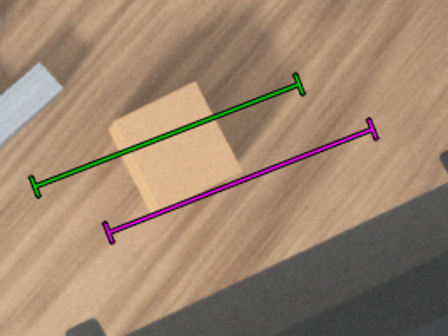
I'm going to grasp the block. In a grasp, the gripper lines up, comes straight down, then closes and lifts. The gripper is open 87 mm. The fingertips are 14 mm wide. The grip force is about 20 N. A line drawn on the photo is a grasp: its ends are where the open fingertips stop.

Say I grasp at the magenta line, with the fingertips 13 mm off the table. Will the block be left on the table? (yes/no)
yes
